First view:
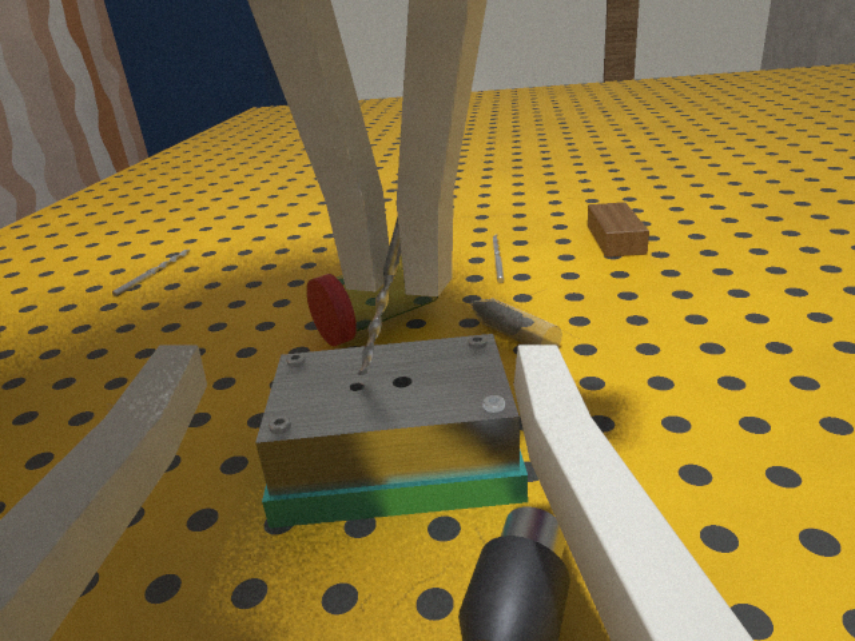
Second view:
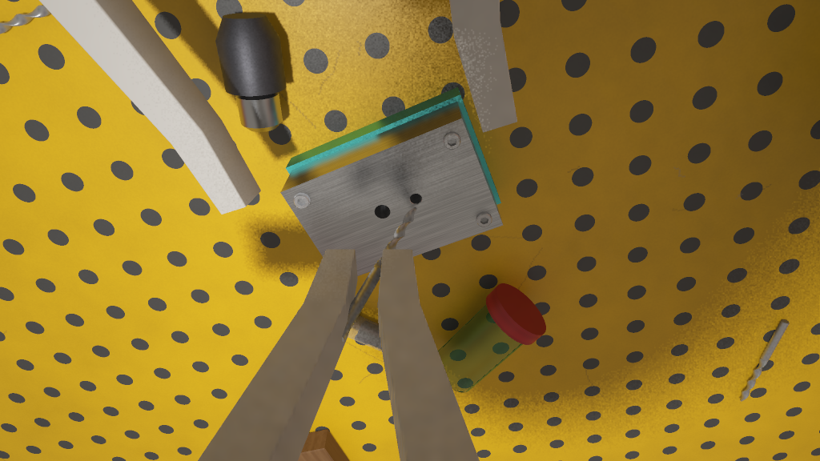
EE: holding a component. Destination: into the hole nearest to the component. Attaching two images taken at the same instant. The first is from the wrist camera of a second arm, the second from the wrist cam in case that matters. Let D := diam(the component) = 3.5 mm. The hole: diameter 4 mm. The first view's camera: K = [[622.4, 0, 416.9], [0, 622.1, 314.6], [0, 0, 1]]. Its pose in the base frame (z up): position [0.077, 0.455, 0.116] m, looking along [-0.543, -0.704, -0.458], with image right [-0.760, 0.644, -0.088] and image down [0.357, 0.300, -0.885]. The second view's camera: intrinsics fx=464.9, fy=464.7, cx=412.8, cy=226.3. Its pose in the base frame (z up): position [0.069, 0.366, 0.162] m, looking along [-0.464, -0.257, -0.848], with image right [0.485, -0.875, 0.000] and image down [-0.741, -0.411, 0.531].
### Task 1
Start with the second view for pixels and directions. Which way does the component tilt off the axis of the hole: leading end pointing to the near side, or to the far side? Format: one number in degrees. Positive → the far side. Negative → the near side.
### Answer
-6

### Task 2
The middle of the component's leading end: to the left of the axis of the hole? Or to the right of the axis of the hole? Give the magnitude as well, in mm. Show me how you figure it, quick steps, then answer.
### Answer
Leading end at [413, 210], hole at [415, 199]
Gap along the axis ≈ 2.6 mm
Pushed straight in, it lands at [413, 206]
Its miss has a component of 2.1 px left
Scale that way ≈ 2.86 px/mm
Offset = 2.1 / 2.86 = 0.7 mm
Answer: 0.7 mm left

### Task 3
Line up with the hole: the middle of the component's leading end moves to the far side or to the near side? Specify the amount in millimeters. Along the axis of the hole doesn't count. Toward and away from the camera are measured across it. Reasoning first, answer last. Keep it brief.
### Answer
The second view: leading end at [413, 210], hole at [415, 199]
The first view: leading end at [362, 373], hole at [356, 386]
Let g be the gap along the axis, d the offset away from the second view's camera, and s the offset to the right in the second view
s ≈ -0.7 mm
In the second view it looks 3.9 mm out along the axis: 0.48 g + 0.88 d = 3.9
In the first view it looks 3.4 mm out along the axis: 0.84 g + 0.47 d + 0.27 s = 3.4
Solving: g = 2.6 mm, d = 3.0 mm
Answer: 3.0 mm to the near side

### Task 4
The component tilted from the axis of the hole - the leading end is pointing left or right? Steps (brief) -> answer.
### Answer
Leading end at [413, 210]
50 mm back along its center line: [352, 313]
If it were straight, that would be at [414, 308]
The difference has a component of 63.2 px left
At about 3.83 px/mm, that's 63.2 / 3.83 = 16.5 mm
Its tail end leans asin(16.5 / 50) = 19° that way, so its leading end points right
Answer: right
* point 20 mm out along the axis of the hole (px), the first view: [346, 324]
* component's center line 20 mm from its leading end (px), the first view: [378, 313]
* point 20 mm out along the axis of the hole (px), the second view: [416, 229]
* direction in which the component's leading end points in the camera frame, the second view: [0.33, -0.58, 0.75]
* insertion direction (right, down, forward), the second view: [0.00, -0.53, 0.85]
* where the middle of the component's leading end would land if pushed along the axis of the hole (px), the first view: [363, 381]

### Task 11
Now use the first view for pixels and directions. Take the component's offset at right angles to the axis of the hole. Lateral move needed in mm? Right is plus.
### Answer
-2.1 mm

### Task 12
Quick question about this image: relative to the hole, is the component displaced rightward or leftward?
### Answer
It's displaced rightward.

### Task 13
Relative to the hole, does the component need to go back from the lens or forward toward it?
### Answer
Forward toward the lens, 2.3 mm.

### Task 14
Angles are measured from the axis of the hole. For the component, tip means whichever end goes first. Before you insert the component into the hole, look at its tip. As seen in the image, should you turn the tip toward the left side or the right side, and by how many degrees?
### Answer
The right side, 19 degrees
